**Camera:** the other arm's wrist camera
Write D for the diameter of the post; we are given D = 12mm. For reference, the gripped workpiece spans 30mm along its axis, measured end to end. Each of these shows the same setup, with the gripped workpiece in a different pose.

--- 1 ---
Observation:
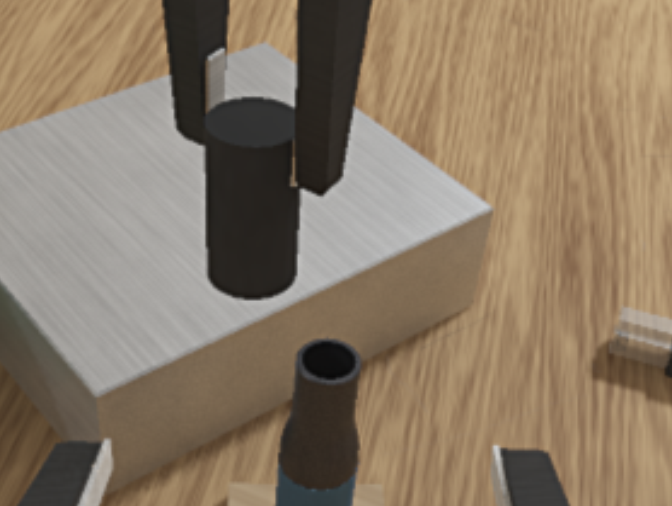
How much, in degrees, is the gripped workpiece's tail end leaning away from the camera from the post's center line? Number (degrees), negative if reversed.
4

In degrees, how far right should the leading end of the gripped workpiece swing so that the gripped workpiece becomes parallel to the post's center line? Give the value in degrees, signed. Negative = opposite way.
-1

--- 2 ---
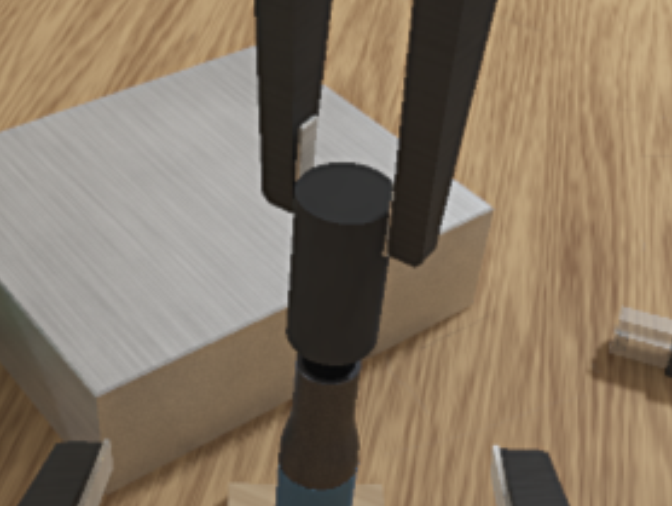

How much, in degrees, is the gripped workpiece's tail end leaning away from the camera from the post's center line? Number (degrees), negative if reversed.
0

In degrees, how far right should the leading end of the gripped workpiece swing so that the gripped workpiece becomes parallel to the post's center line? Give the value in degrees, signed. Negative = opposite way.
0
